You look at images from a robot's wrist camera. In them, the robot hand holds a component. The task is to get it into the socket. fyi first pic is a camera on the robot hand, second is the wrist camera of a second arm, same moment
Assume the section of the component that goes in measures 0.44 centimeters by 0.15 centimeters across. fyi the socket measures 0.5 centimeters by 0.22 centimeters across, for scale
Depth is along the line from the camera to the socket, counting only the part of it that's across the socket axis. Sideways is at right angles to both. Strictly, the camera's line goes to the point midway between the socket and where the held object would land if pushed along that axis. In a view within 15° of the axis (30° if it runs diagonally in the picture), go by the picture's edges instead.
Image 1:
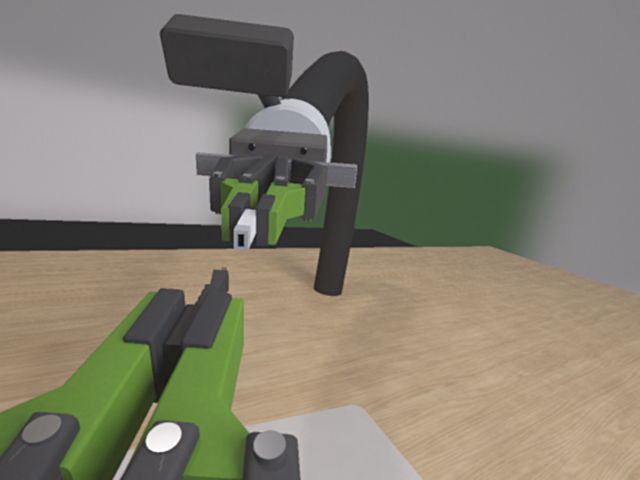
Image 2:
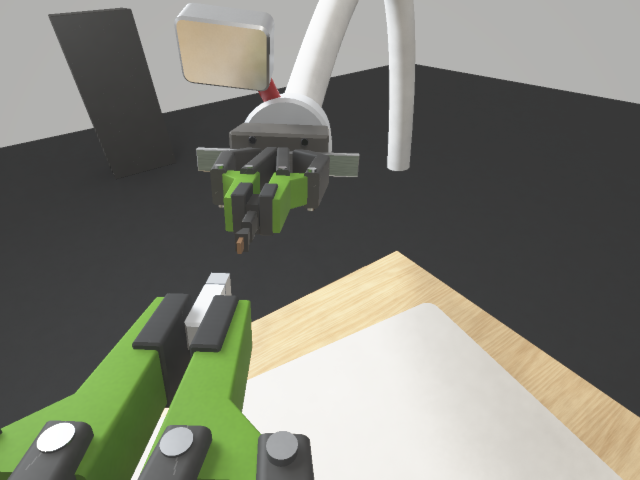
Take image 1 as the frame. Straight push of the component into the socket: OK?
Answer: Yes. It's lined up and straight, so push it straight in.

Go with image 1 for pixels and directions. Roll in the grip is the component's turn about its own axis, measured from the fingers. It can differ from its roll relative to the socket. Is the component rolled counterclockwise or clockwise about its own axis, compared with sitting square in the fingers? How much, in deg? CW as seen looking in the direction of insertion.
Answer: 0 degrees

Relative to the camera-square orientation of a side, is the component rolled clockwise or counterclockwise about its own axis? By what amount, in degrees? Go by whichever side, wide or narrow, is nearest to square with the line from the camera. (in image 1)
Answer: 24 degrees counterclockwise

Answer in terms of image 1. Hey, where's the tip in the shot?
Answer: [224, 272]

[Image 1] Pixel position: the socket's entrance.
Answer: [240, 240]

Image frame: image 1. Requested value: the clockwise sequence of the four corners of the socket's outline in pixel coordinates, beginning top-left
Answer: [238, 234], [243, 234], [243, 246], [238, 246]

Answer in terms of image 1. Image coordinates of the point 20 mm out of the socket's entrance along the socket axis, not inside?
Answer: [228, 265]

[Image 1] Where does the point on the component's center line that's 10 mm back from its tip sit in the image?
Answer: [216, 289]

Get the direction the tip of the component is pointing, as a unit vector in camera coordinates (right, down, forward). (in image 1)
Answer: [0.02, -0.41, 0.91]

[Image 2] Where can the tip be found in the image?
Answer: [239, 248]

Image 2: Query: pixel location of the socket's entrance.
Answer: [221, 285]

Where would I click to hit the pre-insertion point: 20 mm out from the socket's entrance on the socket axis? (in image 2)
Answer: [236, 254]

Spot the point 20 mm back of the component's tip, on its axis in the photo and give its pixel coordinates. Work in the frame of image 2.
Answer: [249, 226]

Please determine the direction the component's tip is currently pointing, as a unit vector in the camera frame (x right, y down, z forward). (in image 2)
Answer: [-0.01, 0.41, -0.91]

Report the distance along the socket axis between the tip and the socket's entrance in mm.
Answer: 24.9 mm

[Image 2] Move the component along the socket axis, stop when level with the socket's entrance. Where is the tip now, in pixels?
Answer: [221, 285]

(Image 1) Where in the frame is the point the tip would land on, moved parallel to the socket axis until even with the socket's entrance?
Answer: [240, 240]
